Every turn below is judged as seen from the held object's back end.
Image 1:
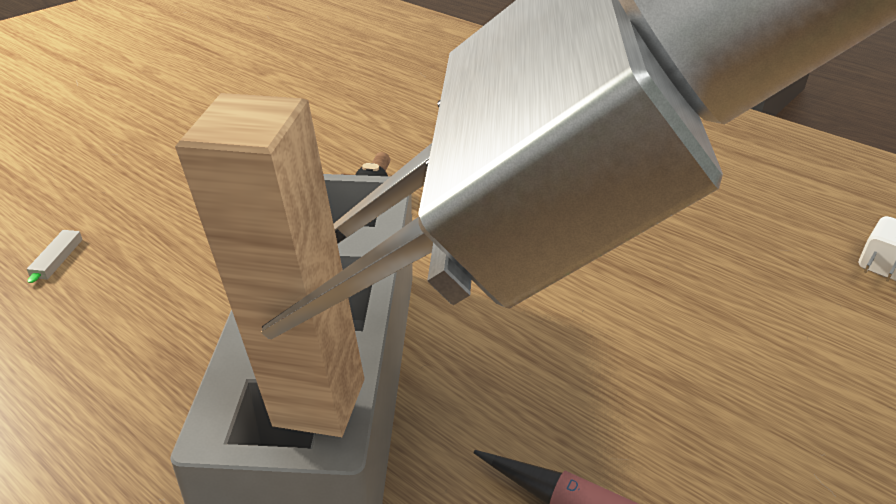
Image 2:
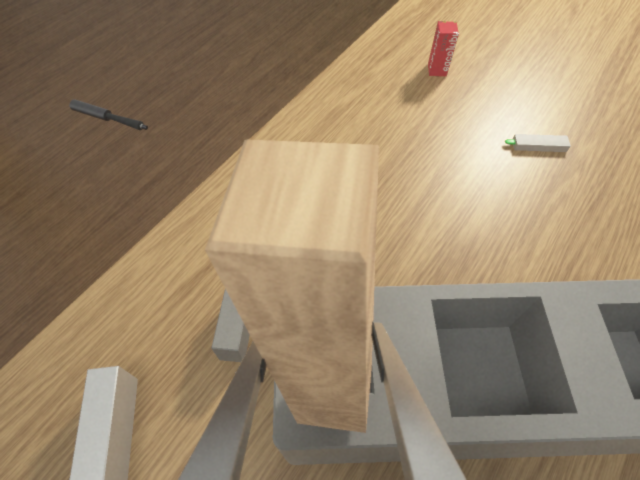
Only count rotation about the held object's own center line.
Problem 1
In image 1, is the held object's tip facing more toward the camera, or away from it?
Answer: Away
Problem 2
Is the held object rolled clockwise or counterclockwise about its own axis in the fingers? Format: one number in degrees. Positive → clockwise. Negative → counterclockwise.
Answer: +8
